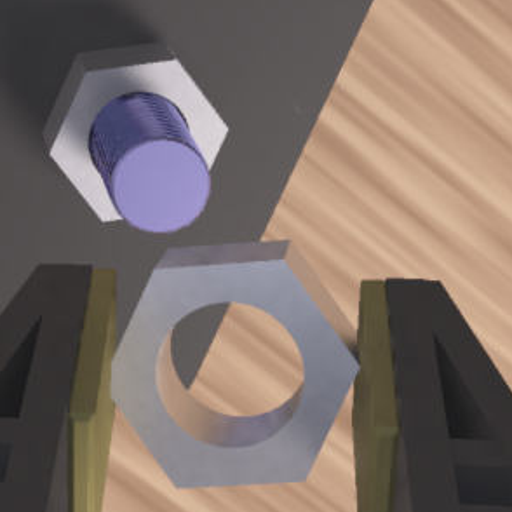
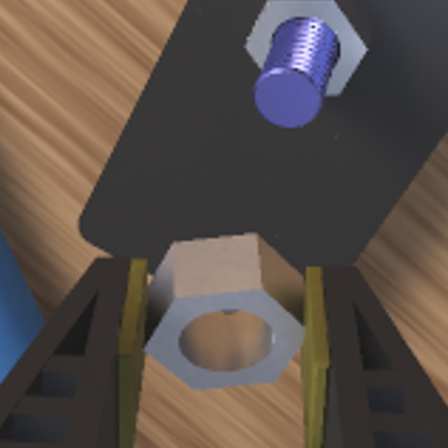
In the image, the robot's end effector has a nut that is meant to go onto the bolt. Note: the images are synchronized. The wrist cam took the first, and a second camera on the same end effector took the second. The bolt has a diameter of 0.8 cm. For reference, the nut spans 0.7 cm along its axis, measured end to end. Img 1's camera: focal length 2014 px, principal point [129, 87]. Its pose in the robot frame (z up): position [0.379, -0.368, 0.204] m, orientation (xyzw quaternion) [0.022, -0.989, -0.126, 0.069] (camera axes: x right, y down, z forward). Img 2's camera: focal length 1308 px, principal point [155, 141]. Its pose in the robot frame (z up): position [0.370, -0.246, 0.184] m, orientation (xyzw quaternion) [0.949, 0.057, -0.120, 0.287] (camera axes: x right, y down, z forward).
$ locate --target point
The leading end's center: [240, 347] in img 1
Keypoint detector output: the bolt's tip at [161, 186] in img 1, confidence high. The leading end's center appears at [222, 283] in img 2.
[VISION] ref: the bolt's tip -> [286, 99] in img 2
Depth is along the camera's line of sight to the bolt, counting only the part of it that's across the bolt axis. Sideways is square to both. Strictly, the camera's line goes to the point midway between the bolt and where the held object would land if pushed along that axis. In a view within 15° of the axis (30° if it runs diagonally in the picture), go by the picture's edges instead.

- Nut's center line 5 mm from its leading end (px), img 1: [232, 367]
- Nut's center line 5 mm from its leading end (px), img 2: [225, 325]
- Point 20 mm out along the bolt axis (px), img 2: [250, 201]
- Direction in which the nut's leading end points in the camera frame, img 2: [-0.01, -0.67, 0.75]
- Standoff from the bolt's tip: 33.0 mm
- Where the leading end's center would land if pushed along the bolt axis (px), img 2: [287, 101]
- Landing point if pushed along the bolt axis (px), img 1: [160, 183]

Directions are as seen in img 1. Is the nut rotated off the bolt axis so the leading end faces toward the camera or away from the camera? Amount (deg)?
15° away

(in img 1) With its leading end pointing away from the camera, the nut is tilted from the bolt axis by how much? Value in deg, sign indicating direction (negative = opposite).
15

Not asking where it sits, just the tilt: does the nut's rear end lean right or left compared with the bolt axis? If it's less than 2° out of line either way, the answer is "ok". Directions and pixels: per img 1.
Left

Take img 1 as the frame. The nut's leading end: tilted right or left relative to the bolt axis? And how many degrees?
10° right

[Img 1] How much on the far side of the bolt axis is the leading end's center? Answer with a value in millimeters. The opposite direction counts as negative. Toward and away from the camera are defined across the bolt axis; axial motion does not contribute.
-0.2

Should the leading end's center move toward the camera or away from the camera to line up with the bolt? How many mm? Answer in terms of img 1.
0.2 mm away

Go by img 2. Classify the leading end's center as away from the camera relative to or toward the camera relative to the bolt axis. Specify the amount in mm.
0.2 mm away
